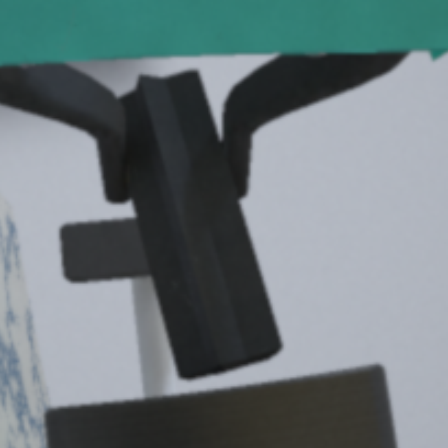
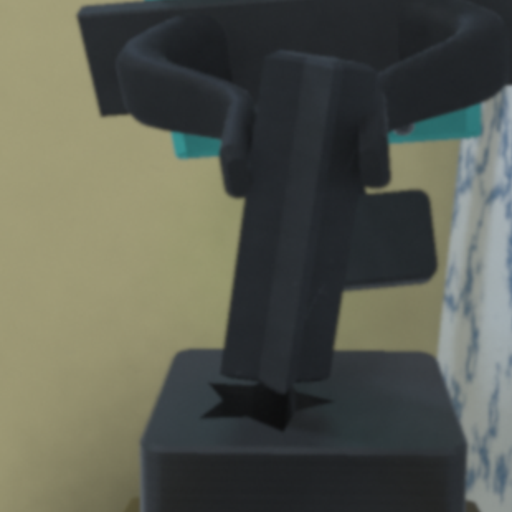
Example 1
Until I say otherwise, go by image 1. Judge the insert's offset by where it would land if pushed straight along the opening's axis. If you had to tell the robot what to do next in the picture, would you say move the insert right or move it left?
I'd say move it right.
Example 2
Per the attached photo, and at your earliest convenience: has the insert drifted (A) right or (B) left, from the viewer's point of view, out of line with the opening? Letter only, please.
B
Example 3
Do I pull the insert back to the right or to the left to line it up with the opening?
right
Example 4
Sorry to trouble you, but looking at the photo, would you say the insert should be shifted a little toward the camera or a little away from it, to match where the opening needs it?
away
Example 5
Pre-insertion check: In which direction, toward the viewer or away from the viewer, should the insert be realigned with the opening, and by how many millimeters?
Away from the viewer, 2 mm
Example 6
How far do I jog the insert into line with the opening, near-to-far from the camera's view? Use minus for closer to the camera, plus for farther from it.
+2 mm
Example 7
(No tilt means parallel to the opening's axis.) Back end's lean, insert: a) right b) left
b
